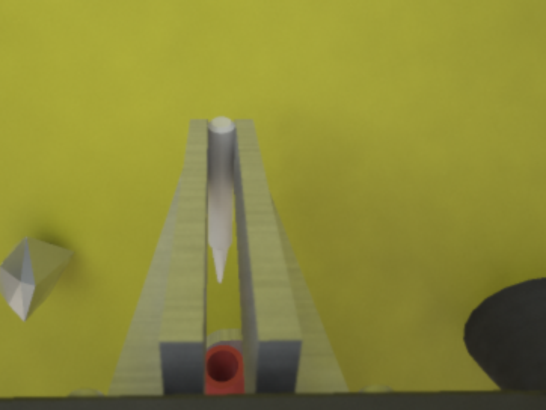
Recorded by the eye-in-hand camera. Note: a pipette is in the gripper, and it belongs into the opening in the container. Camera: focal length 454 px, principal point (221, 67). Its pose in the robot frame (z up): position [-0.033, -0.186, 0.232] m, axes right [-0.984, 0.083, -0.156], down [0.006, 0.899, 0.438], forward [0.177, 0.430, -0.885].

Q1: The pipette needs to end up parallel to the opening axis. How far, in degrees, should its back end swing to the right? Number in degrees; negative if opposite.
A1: -4
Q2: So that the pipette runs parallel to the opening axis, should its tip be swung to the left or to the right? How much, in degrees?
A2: Right, 4°
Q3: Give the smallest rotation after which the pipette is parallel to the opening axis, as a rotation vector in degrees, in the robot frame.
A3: [3, 0, 5]
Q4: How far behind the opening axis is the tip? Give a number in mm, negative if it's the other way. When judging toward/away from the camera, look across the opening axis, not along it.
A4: +11
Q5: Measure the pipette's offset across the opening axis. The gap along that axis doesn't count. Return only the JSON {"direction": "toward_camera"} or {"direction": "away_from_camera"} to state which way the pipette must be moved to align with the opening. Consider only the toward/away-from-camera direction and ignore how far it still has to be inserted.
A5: {"direction": "toward_camera"}
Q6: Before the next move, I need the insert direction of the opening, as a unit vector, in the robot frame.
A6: [0.00, 1.00, 0.06]
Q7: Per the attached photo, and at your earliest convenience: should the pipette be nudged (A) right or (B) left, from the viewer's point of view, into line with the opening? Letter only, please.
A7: B
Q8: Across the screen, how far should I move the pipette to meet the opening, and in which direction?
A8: 2 mm to the left
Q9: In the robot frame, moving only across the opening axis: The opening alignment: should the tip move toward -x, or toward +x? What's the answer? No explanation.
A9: -x
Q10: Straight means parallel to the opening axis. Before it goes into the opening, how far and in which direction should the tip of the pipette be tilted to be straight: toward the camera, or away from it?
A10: 4° toward the camera
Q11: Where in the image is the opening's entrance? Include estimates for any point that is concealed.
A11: (222, 365)
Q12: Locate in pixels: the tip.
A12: (219, 281)
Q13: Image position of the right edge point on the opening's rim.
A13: (238, 363)
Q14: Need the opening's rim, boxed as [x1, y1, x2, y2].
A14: [206, 350, 238, 382]
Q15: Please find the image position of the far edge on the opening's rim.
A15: (220, 350)
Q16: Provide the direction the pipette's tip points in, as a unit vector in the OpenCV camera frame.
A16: [-0.01, 0.90, 0.44]
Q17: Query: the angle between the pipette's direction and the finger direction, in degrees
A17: 90°
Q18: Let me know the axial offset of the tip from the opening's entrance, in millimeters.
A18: 22 mm
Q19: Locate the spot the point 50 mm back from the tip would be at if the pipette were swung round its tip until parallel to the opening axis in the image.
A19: (206, 143)
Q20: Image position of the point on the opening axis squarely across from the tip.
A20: (216, 314)
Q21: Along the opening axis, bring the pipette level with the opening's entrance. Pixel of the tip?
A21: (224, 331)
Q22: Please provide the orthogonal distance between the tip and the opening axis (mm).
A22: 12 mm
